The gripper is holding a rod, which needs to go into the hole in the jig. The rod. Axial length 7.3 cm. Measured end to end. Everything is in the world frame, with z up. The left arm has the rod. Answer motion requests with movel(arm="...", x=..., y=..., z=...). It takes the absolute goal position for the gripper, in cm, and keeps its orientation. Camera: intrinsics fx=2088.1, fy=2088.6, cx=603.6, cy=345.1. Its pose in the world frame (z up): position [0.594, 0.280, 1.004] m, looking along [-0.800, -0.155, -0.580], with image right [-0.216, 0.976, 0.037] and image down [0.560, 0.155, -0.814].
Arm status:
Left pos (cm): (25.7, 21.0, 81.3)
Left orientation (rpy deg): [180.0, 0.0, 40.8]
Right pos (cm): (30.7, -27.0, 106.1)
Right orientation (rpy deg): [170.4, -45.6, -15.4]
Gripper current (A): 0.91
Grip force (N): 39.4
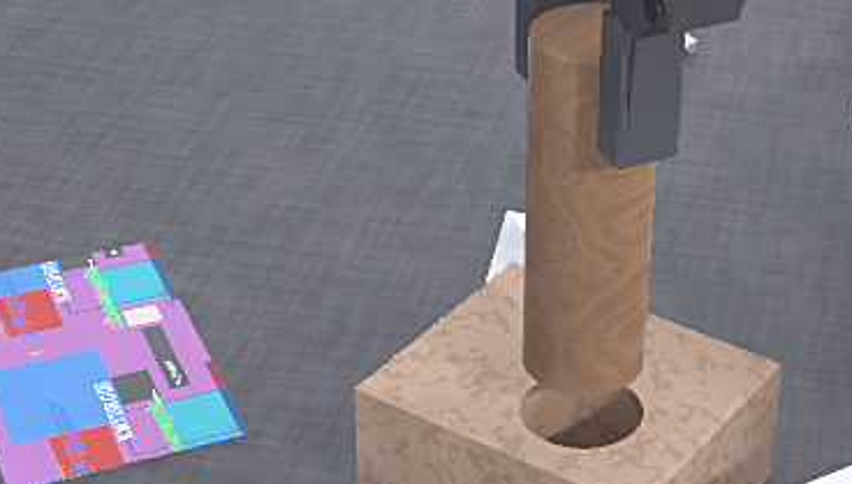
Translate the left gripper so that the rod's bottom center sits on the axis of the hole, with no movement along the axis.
movel(arm="left", x=25.7, y=21.0, z=81.3)
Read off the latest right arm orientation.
[170.4, -45.6, -15.4]
